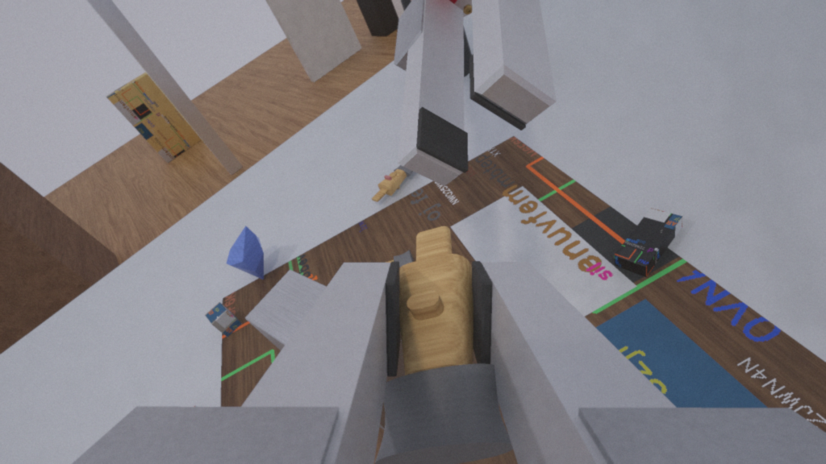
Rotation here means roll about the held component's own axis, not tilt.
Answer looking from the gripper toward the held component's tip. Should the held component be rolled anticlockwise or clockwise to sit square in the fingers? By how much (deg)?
20 degrees clockwise
